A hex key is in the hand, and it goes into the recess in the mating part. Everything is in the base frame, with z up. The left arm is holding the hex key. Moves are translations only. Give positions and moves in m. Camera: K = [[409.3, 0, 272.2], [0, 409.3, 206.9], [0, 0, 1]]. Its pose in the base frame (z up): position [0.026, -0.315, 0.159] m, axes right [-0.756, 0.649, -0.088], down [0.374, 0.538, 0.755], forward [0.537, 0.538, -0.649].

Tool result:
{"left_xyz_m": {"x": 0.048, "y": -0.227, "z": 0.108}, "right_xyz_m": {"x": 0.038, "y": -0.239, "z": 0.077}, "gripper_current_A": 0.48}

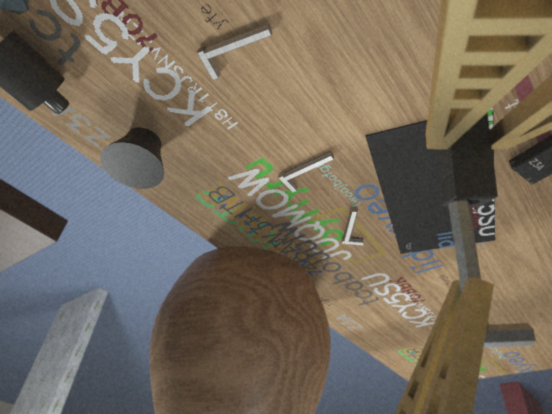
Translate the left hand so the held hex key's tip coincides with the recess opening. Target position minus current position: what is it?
{"x": -0.001, "y": 0.004, "z": -0.002}
